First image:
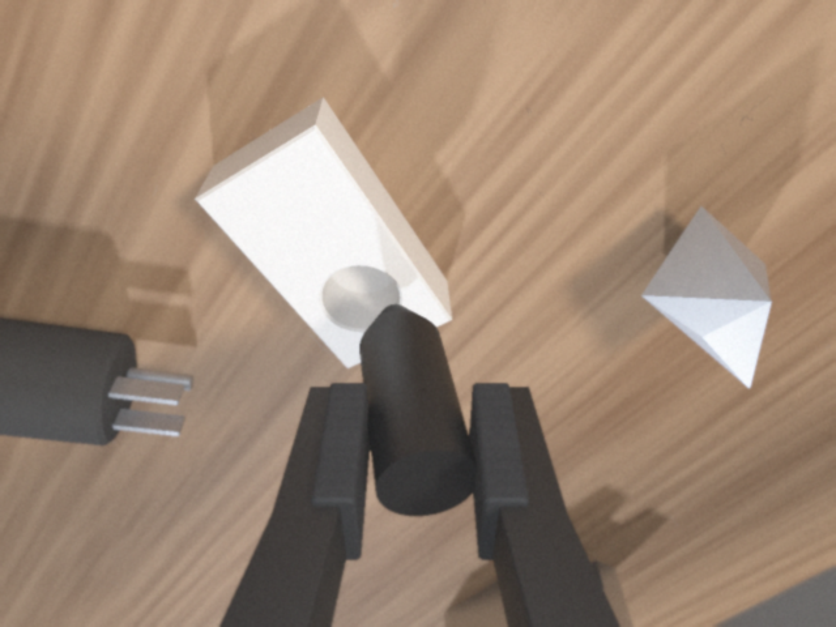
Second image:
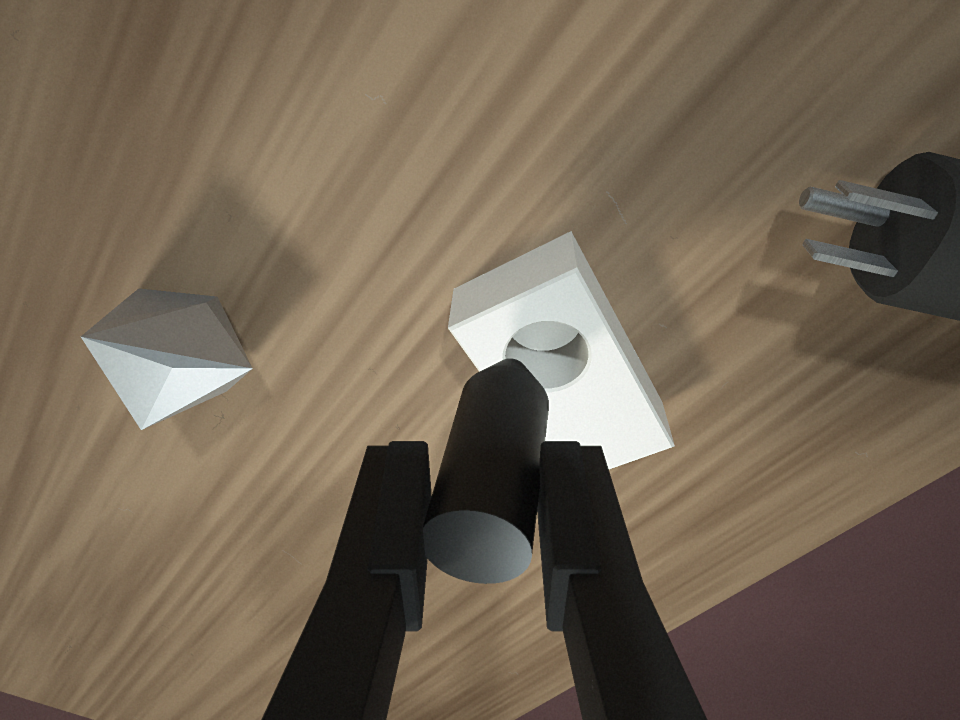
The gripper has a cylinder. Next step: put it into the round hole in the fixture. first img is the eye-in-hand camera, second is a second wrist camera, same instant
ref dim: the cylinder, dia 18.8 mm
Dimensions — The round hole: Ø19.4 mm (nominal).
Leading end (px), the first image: (394, 315)
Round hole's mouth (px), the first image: (360, 299)
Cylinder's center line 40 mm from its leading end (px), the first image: (420, 444)
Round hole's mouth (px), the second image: (546, 358)
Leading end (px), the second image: (511, 370)
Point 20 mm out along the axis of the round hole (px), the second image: (550, 415)
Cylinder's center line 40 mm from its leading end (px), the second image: (483, 506)
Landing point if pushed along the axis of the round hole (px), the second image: (511, 355)
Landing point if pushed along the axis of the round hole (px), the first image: (394, 301)

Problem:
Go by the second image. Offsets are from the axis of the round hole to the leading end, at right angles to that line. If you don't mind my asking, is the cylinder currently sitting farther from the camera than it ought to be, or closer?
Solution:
closer

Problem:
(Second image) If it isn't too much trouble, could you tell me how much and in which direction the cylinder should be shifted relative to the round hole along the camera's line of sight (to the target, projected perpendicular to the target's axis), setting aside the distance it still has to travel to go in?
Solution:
1.1 mm away from the camera

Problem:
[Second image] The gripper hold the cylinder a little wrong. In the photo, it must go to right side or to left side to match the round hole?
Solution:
Right side

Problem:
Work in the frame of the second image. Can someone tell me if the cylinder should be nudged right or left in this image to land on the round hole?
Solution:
It should be nudged right.

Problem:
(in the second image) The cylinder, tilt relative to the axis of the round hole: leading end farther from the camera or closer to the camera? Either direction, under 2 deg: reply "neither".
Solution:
neither

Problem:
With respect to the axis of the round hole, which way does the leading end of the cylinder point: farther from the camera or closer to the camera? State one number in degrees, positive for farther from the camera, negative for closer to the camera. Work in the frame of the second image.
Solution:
1

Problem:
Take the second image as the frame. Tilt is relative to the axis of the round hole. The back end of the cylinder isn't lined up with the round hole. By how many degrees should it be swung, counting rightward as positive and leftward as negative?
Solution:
+7°

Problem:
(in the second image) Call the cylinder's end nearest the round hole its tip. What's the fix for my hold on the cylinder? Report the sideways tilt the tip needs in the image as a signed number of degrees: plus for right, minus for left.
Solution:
-7°

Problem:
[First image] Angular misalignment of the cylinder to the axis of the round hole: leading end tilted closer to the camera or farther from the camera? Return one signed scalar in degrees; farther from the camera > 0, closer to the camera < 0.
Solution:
0
